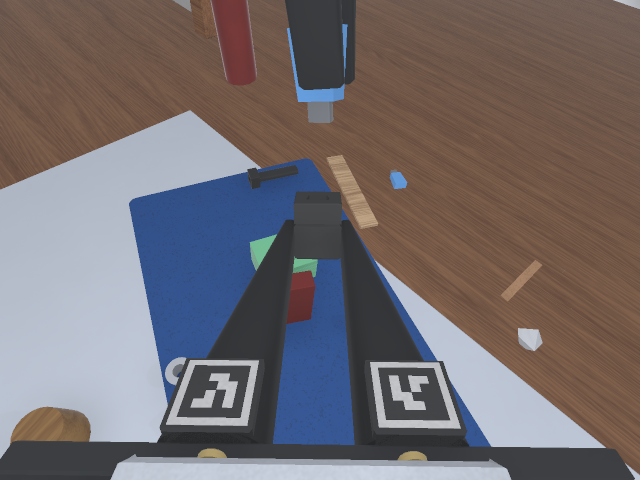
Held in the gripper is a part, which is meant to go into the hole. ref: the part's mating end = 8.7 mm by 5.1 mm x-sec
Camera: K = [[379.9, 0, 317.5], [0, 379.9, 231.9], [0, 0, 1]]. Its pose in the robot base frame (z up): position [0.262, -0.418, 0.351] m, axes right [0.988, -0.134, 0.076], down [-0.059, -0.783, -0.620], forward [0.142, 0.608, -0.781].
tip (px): [322, 121]
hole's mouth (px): [318, 197]
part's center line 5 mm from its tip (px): [321, 107]
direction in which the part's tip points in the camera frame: [0.06, 0.92, 0.40]
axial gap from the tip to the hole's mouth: 28.6 mm
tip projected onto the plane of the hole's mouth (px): [321, 197]
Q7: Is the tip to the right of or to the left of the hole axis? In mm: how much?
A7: right, 1.2 mm
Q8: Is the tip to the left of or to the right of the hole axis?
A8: right
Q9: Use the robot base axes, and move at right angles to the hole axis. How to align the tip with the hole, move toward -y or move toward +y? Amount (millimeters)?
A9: +y, 0.6 mm
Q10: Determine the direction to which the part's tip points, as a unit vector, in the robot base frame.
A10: [0.06, -0.48, -0.87]
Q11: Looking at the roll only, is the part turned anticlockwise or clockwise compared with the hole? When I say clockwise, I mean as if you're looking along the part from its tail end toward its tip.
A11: clockwise
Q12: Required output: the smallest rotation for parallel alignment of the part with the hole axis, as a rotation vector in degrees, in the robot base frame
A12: [2, 3, -2]
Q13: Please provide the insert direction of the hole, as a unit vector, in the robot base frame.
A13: [0.00, -0.45, -0.89]
